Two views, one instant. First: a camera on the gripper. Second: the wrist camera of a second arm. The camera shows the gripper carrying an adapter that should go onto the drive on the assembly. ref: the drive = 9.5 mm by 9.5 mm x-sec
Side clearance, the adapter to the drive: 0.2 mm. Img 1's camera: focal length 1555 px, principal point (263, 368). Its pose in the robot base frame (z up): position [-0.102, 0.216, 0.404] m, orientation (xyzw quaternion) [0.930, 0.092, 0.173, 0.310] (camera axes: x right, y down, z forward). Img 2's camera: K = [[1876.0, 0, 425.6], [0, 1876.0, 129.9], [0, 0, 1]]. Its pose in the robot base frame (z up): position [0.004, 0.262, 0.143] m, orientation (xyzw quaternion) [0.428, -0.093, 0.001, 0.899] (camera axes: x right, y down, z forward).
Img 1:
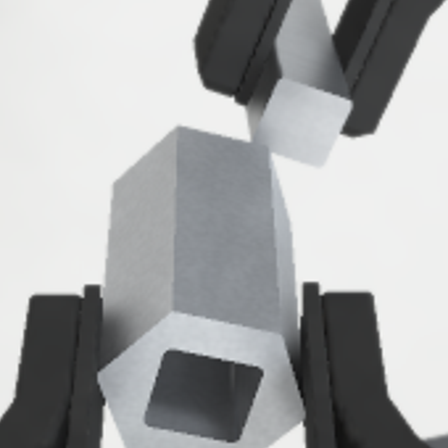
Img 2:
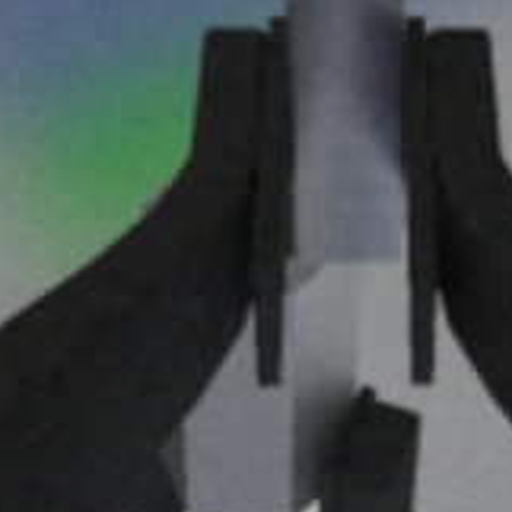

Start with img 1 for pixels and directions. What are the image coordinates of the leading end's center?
(202, 202)
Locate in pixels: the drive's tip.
(301, 124)
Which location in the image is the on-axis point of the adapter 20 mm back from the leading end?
(202, 302)
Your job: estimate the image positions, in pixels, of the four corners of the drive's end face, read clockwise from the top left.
(279, 76), (354, 101), (322, 169), (249, 146)
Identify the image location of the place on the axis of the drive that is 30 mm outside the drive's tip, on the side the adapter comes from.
(332, 258)
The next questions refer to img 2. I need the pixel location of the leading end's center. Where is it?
(252, 214)
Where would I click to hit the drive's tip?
(349, 224)
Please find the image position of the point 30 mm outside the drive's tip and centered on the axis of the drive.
(351, 450)
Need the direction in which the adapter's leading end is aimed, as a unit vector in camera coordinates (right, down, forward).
[0.06, -0.74, -0.67]
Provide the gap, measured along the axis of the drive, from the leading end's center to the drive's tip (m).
0.008
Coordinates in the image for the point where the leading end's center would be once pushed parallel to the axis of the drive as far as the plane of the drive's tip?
(249, 152)
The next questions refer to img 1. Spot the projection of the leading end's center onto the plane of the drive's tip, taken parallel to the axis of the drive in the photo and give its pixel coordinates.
(199, 170)
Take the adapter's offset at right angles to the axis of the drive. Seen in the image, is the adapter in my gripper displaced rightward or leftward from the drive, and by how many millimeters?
Leftward, 13 mm
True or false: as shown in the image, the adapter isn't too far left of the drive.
False
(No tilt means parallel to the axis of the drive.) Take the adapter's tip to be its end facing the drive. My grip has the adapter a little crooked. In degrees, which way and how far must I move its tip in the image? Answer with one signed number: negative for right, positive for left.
3°
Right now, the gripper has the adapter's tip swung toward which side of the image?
Right
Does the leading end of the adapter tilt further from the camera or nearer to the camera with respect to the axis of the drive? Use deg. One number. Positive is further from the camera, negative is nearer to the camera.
-1
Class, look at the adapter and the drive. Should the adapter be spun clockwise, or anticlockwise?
clockwise
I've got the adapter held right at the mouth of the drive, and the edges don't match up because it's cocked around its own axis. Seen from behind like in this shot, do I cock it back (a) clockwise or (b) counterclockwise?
a
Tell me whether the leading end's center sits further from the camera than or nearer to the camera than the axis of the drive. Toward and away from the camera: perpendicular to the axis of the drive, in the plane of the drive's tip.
Further
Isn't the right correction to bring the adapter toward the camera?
Yes
